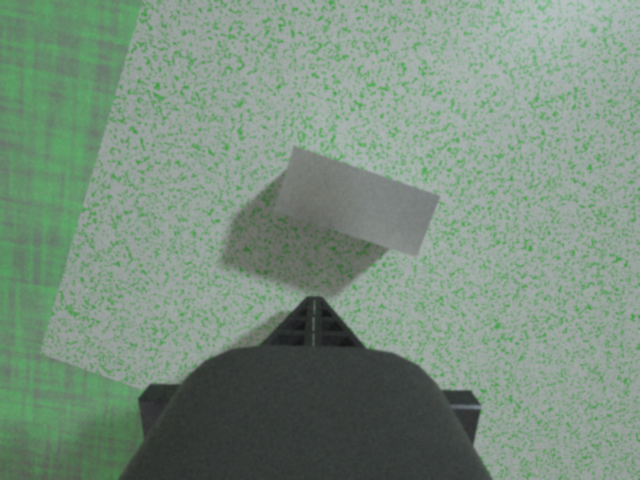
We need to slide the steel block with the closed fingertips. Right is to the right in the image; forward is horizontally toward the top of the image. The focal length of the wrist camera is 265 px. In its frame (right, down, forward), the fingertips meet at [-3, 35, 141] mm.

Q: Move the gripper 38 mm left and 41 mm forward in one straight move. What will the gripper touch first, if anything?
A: Nothing
